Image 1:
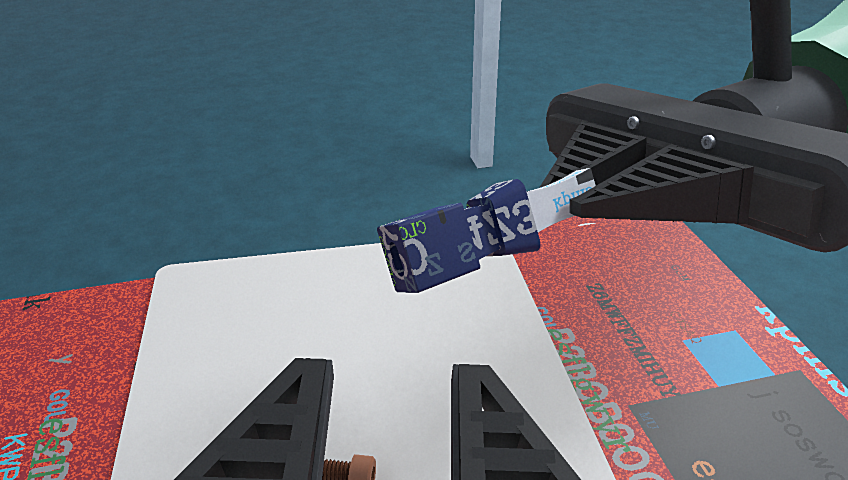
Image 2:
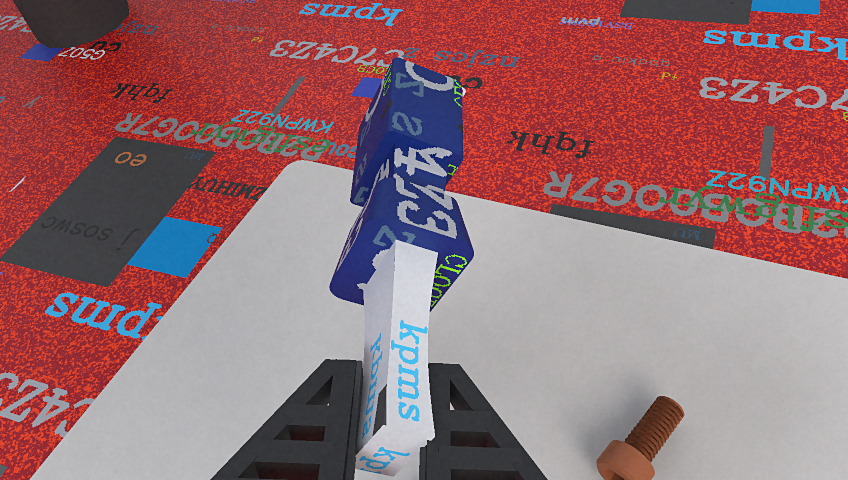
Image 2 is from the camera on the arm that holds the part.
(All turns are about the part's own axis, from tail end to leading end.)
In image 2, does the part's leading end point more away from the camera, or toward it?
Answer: Away

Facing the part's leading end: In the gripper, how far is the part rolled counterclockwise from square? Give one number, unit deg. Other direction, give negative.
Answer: 22

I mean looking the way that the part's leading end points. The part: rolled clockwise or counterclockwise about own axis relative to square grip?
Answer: Clockwise
